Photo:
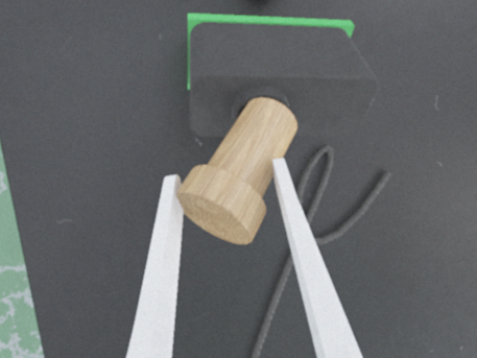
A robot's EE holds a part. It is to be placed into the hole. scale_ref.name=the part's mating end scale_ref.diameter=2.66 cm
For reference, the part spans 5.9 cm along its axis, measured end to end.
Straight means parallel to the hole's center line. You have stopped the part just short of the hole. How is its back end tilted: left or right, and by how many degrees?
Left, 34°
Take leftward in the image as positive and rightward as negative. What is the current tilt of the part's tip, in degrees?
-34°
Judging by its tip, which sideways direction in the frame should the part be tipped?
Left
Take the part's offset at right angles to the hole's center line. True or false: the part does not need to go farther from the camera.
False
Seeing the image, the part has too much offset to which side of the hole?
The right
